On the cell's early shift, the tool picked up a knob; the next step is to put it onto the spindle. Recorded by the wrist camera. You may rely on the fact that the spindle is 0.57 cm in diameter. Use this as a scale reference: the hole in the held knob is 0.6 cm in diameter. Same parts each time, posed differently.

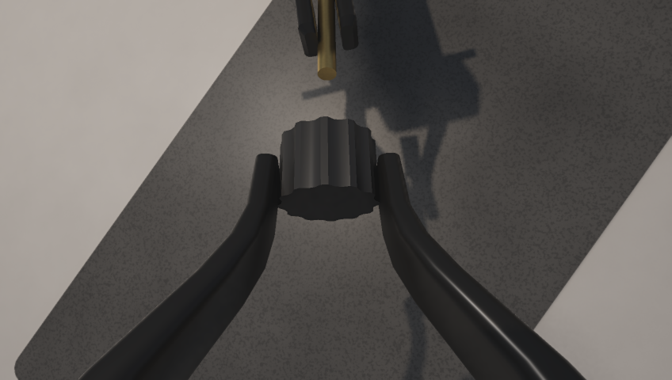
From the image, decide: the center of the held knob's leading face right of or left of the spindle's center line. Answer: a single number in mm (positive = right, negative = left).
0

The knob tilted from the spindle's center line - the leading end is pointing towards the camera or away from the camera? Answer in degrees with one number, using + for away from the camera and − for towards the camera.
0

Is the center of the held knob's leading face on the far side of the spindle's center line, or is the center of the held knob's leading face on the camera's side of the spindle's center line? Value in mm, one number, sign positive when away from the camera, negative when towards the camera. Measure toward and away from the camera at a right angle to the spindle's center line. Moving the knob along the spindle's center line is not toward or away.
0
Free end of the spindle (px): (327, 74)
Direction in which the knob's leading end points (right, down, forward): [-0.02, -0.92, 0.40]

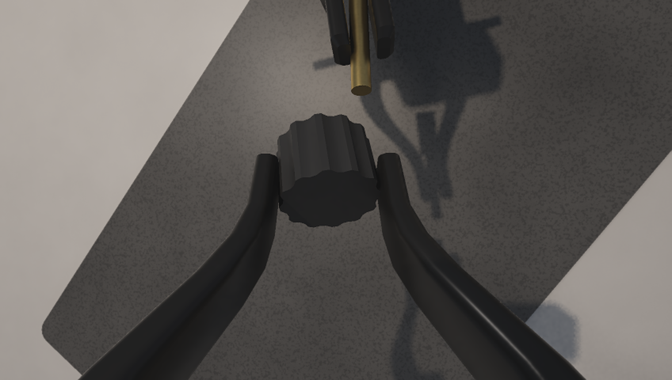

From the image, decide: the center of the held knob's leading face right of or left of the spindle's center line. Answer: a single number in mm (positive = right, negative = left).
-11

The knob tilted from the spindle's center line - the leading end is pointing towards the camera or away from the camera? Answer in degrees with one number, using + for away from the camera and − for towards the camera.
20

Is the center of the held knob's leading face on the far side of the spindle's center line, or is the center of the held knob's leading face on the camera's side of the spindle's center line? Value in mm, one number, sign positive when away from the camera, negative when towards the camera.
3
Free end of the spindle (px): (361, 90)
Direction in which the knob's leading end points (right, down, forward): [-0.13, -0.81, 0.57]

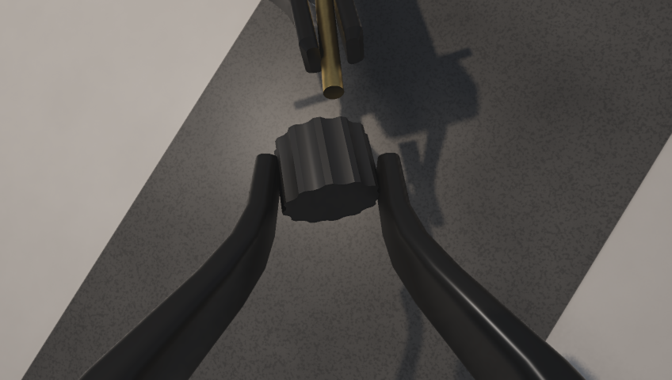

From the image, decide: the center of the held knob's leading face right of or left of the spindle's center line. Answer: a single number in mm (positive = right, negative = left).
-5

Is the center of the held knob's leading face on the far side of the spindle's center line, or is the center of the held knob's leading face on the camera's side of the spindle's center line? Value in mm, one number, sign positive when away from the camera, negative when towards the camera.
6
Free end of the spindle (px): (333, 92)
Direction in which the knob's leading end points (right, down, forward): [-0.18, -0.90, 0.39]

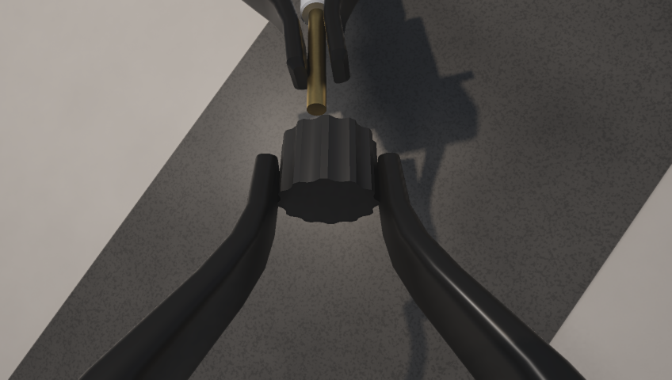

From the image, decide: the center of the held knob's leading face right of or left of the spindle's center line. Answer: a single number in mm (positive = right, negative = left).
3

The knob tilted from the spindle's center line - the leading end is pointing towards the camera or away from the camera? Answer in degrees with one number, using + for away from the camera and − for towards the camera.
3

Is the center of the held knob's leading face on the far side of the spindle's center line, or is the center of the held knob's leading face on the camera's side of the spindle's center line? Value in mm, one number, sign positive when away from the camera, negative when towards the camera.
1
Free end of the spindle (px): (316, 109)
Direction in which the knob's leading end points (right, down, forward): [0.01, -0.88, 0.47]

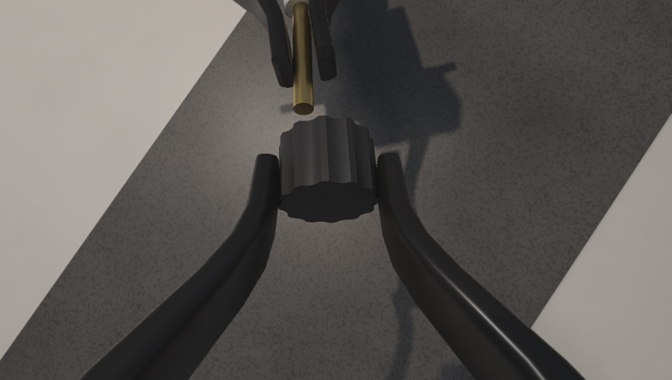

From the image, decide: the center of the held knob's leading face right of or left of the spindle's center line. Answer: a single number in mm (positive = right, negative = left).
6

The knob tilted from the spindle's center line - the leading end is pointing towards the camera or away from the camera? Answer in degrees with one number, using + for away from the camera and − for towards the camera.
3

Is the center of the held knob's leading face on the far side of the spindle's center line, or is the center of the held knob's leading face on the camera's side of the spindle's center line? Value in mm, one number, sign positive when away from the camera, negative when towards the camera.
3
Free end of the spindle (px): (303, 109)
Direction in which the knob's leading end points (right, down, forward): [-0.06, -0.90, 0.44]

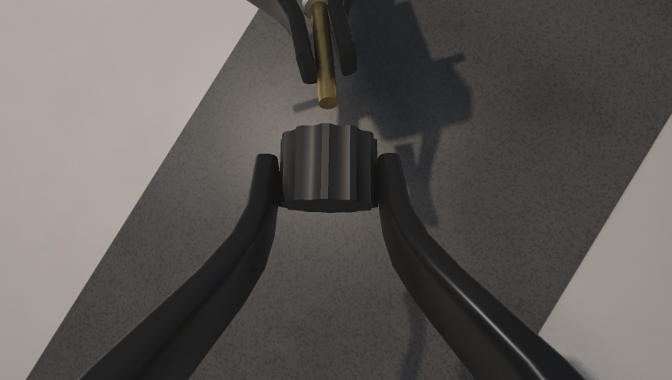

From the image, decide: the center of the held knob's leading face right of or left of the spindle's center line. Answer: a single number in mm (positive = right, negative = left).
-1

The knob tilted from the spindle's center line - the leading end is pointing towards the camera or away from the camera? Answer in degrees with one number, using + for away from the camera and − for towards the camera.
-12

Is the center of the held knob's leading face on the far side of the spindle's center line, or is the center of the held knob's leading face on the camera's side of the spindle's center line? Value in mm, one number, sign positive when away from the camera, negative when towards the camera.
-3
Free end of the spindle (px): (328, 103)
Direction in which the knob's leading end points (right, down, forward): [0.01, -0.98, 0.19]

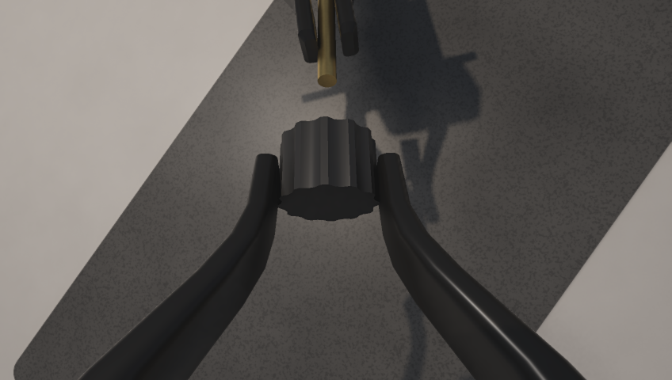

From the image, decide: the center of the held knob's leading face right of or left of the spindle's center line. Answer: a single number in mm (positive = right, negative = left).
0

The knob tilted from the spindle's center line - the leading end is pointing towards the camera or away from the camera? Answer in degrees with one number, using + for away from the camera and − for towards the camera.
0

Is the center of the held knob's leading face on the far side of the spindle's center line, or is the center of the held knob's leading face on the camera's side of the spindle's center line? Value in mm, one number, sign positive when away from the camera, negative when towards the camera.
0
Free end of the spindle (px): (327, 81)
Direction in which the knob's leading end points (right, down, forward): [-0.02, -0.92, 0.40]

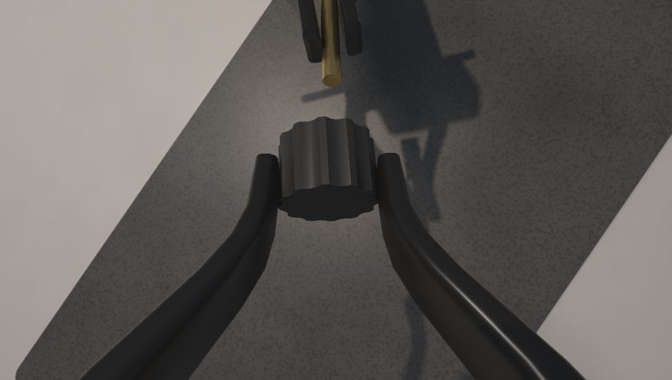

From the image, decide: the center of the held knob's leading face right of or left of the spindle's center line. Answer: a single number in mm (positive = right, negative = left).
-2

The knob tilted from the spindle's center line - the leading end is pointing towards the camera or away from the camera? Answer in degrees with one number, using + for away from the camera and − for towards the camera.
0

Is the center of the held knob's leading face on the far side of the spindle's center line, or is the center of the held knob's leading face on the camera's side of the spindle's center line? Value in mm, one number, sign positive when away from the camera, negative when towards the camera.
0
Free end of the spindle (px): (332, 80)
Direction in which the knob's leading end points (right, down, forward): [-0.06, -0.92, 0.40]
